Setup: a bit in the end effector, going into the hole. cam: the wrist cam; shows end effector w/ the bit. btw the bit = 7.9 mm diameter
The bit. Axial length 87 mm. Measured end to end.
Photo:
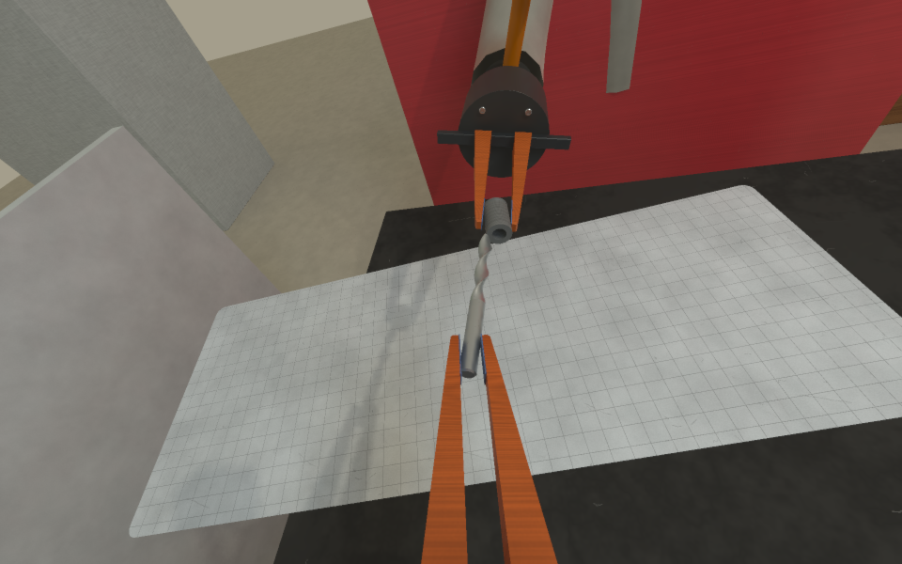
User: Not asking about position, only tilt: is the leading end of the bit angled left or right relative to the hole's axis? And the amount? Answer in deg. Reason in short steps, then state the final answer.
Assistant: Leading end at (486, 238)
50 mm back along its center line: (477, 306)
If it were straight, that would be at (494, 307)
The difference has a component of 17.2 px left
At about 2.05 px/mm, that's 17.2 / 2.05 = 8.4 mm
Its back end leans asin(8.4 / 50) = 10° that way, so its leading end points right
=> 10° right
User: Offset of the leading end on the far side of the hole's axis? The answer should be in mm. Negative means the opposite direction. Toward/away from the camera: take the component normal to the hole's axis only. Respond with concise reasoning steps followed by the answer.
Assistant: Leading end at (486, 238), hole at (499, 234)
Gap along the axis ≈ 0.5 mm
Pushed straight in, it lands at (486, 238)
Its miss has a component of 2.0 px farther from the camera
Scale that way ≈ 1.29 px/mm
Offset = 2.0 / 1.29 = 1.6 mm
=> 1.6
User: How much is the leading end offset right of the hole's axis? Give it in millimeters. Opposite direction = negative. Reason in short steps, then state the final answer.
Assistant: Leading end at (486, 238), hole at (499, 234)
Gap along the axis ≈ 0.5 mm
Pushed straight in, it lands at (486, 238)
Its miss has a component of 13.1 px left
Scale that way ≈ 1.75 px/mm
Offset = 13.1 / 1.75 = 7.5 mm
=> -7.5
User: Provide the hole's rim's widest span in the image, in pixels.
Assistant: 15
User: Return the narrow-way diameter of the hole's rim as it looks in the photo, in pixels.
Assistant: 11
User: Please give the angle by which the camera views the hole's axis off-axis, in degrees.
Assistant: 42
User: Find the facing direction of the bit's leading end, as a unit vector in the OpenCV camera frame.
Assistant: [0.17, -0.74, 0.65]
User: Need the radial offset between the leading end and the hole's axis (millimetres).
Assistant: 7.7
